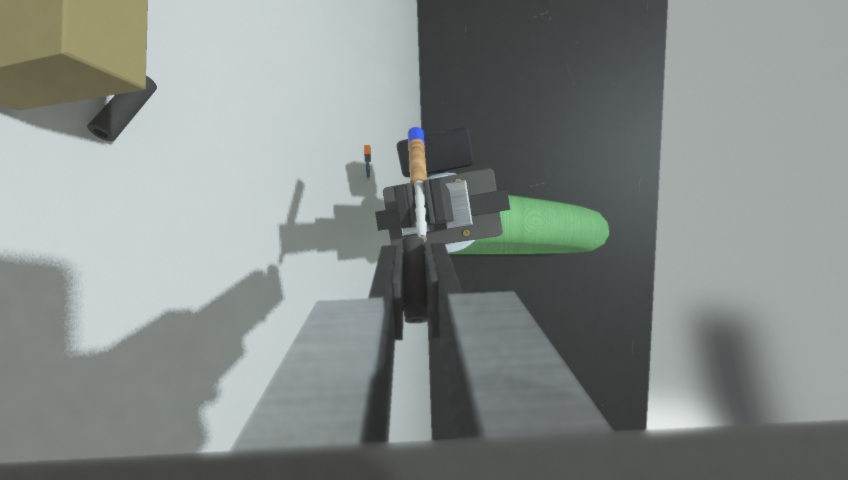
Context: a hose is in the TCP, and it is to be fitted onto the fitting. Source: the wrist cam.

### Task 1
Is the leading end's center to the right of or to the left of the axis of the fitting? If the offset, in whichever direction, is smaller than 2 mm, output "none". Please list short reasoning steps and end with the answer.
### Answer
Leading end at (413, 240), fitting at (422, 236)
Gap along the axis ≈ 2.7 mm
Pushed straight on, it lands at (412, 235)
Its miss has a component of 9.3 px left
Scale that way ≈ 2.28 px/mm
Offset = 9.3 / 2.28 = 4.1 mm
So: left

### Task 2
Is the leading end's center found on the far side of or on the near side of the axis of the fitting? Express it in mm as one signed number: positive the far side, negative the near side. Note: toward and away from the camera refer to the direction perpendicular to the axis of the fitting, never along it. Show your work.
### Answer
Leading end at (413, 240), fitting at (422, 236)
Gap along the axis ≈ 2.7 mm
Pushed straight on, it lands at (412, 235)
Its miss has a component of 1.7 px to the near side
Scale that way ≈ 1.13 px/mm
Offset = 1.7 / 1.13 = 1.5 mm
So: -1.5

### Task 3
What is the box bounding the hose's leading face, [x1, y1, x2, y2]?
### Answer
[402, 235, 423, 245]

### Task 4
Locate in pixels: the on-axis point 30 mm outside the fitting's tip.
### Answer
(426, 302)

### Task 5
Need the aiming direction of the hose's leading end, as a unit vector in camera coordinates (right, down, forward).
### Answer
[-0.04, -0.87, 0.50]

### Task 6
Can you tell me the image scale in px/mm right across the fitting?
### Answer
2.3

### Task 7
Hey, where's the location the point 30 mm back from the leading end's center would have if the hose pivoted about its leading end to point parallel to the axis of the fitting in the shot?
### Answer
(416, 308)
